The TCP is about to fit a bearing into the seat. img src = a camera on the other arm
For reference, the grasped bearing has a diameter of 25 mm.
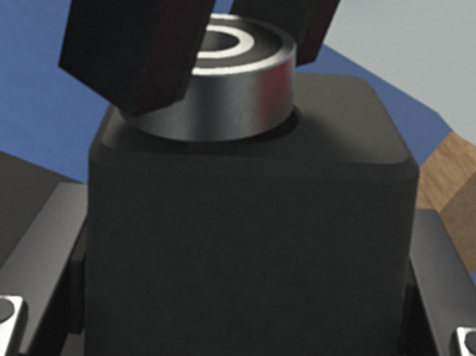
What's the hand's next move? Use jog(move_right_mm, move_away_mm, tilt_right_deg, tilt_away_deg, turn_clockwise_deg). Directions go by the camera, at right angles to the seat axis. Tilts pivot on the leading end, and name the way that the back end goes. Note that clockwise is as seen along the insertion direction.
jog(1.6, 6.9, 3, 4, 0)
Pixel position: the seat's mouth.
(216, 110)
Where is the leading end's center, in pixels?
(206, 100)
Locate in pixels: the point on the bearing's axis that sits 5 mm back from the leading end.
(206, 68)
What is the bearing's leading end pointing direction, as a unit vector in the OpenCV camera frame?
[-0.03, 0.95, 0.30]
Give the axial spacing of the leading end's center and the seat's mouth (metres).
0.0040 m
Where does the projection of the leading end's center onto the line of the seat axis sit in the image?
(217, 85)
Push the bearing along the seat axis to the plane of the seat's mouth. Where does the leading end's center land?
(204, 127)
